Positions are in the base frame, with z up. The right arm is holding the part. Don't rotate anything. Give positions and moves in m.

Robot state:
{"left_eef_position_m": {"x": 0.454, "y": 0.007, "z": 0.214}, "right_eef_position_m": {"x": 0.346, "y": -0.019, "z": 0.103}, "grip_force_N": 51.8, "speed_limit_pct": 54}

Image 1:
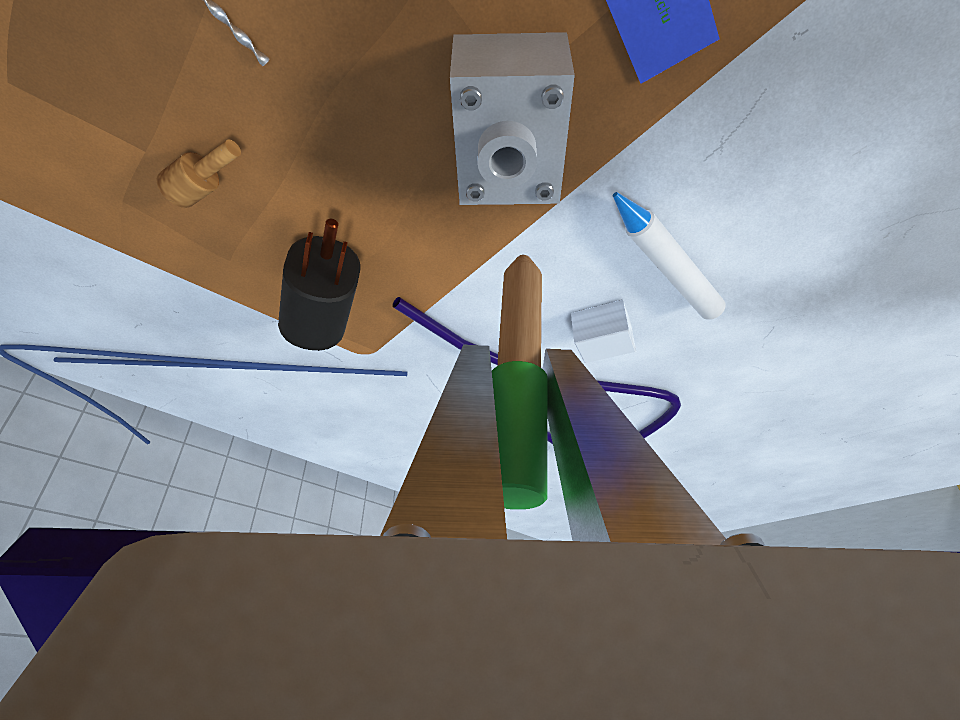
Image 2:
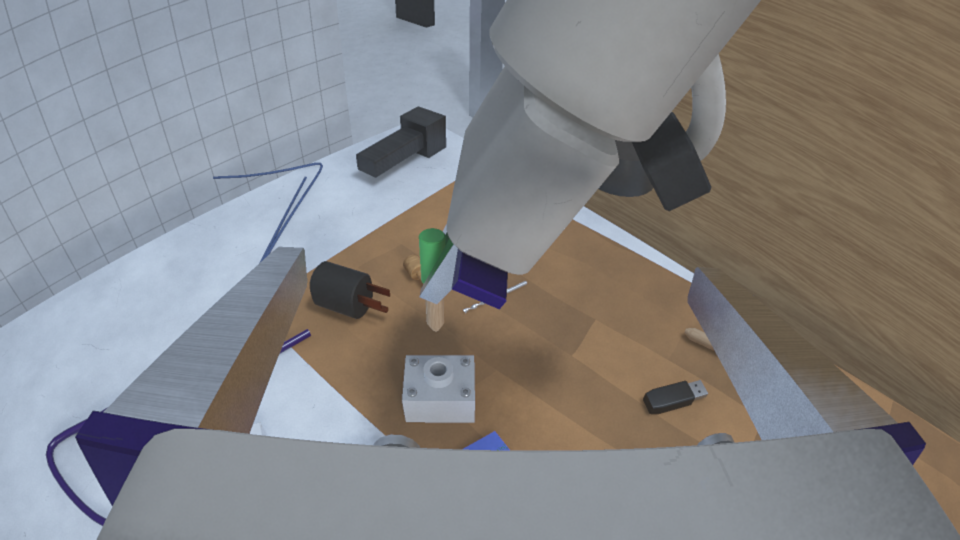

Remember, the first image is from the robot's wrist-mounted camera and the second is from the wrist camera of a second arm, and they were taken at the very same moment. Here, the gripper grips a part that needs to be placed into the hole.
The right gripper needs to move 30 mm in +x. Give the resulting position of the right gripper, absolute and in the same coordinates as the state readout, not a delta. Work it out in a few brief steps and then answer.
Now at {"x": 0.346, "y": -0.019, "z": 0.103}
Move by {"x": 0.030, "y": 0.000, "z": 0.000}
x: 0.346 + 0.030 = 0.376
y: -0.019 + 0.000 = -0.019
z: 0.103 + 0.000 = 0.103
Answer: {"x": 0.376, "y": -0.019, "z": 0.103}
